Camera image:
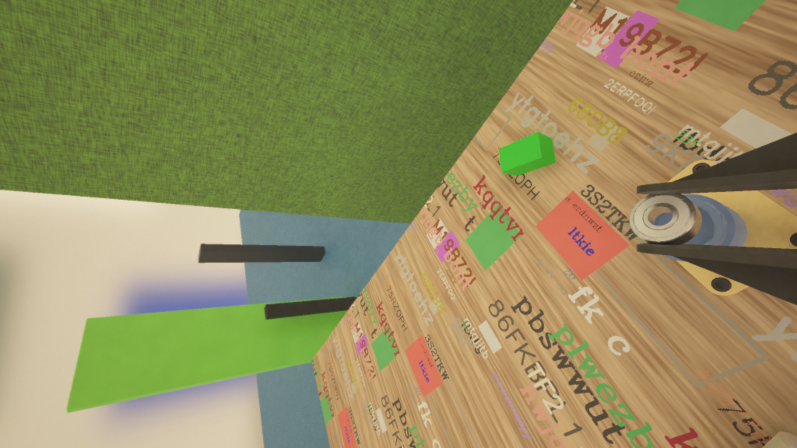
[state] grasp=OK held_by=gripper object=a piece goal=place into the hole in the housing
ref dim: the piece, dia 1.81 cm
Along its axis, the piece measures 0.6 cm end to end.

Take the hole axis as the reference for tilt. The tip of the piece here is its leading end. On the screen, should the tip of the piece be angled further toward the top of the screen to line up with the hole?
Yes
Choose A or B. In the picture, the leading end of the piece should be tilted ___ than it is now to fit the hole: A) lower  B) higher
B
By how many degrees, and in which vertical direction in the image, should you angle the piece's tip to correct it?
15.1° up
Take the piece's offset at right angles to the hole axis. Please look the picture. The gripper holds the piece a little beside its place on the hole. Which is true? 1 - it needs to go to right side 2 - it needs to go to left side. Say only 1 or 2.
2
